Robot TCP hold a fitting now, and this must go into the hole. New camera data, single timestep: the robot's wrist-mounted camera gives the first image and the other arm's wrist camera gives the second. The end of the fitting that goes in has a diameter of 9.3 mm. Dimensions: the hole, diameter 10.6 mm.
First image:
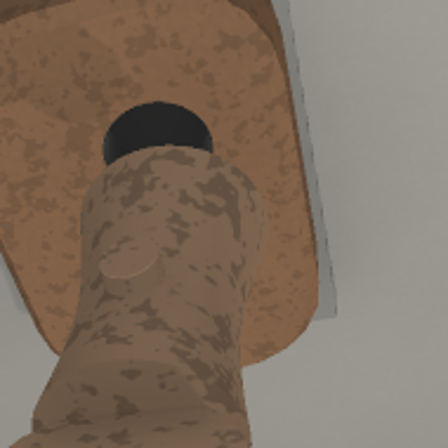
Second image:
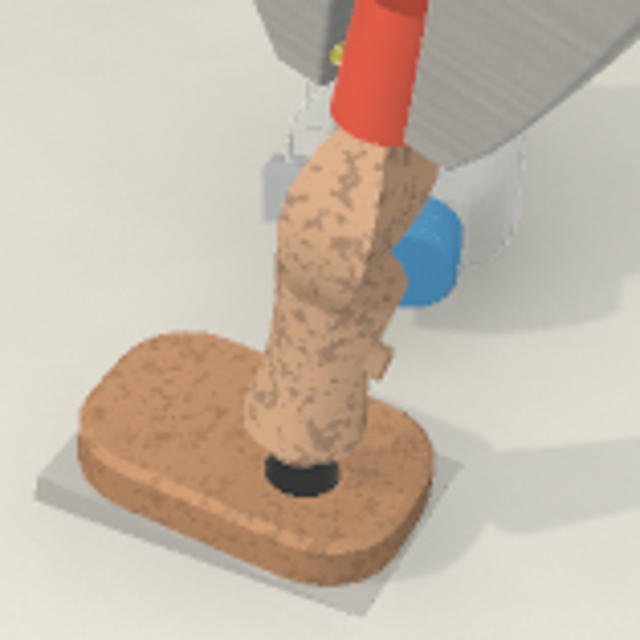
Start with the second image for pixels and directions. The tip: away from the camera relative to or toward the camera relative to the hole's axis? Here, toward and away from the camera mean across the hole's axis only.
toward
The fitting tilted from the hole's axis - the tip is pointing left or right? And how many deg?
5° left
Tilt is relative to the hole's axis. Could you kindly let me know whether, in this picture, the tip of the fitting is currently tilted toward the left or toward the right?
The tip is tilted toward the left.
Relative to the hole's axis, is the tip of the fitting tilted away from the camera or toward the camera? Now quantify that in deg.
1° toward
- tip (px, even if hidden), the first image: [178, 195]
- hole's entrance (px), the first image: [157, 150]
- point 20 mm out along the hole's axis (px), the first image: [150, 294]
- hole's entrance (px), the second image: [302, 470]
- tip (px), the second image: [296, 444]
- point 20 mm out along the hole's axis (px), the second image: [315, 367]
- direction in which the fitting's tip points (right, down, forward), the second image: [-0.24, 0.80, 0.54]
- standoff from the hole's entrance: 6.8 mm
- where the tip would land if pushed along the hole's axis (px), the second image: [292, 478]
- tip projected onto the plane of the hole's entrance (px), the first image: [180, 149]
